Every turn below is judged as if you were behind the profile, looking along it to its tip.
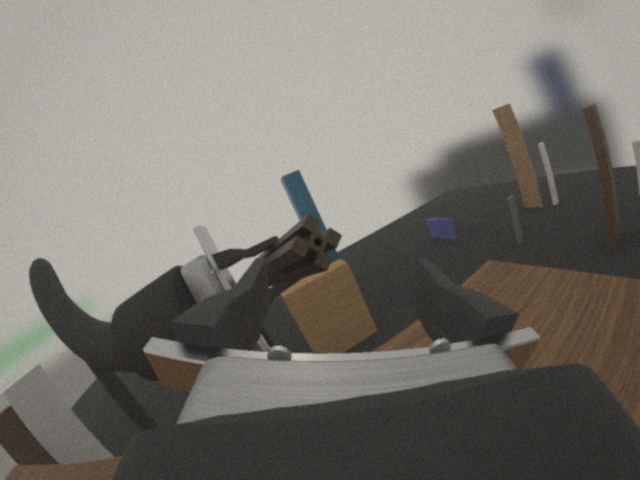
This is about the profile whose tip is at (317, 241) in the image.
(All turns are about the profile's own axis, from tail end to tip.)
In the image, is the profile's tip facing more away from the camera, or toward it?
Toward

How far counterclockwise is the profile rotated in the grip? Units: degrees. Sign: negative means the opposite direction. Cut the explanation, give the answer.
-32

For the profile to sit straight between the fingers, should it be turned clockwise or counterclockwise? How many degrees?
Counterclockwise, 32 degrees
